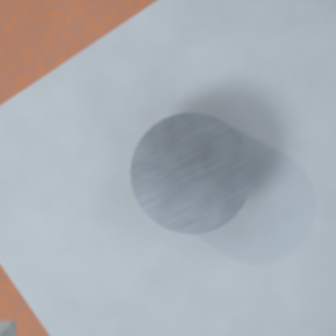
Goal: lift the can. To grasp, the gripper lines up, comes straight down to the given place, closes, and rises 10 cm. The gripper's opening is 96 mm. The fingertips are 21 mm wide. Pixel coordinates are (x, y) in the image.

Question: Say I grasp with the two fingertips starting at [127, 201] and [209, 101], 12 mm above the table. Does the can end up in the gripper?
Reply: Yes
